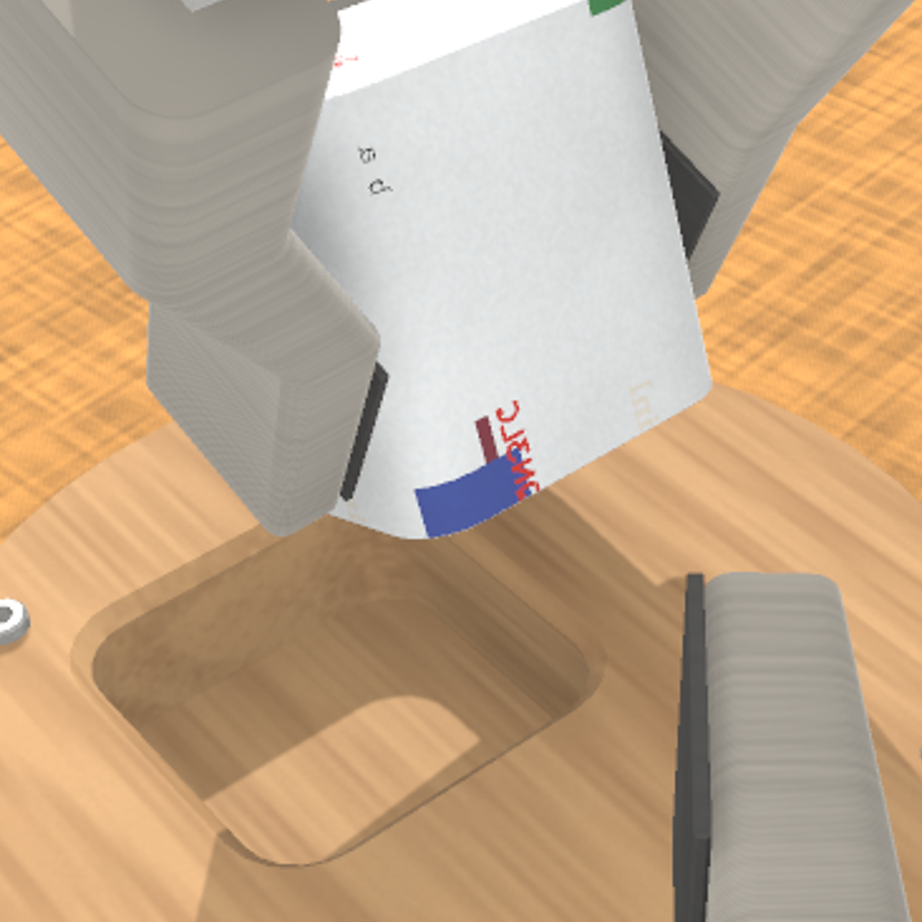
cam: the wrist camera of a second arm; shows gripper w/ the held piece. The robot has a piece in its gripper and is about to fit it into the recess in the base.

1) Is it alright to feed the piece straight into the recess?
No. Swing the piece's back end 8° to the right and 19° nearer to the camera, pivoting on its lower end. Turn it 3° clockwise, as seen from its back end. Shift the piece 18 mm to the left and 13 mm nearer to the camera. Then push it straight in.
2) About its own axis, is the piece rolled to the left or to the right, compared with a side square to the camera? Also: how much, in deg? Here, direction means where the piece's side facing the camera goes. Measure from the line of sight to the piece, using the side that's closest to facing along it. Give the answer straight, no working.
Right, 32°
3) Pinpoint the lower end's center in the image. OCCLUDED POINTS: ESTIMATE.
(470, 429)
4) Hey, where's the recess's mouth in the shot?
(337, 654)
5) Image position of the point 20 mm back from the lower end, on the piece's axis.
(424, 258)
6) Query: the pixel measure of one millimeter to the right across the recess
9.0
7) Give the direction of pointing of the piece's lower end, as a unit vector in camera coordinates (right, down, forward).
[0.21, 0.87, 0.44]
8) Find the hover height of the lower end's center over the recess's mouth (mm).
20 mm
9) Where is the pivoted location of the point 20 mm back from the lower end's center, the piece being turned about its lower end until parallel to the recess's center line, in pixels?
(456, 280)
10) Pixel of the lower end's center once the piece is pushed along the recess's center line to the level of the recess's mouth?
(482, 558)
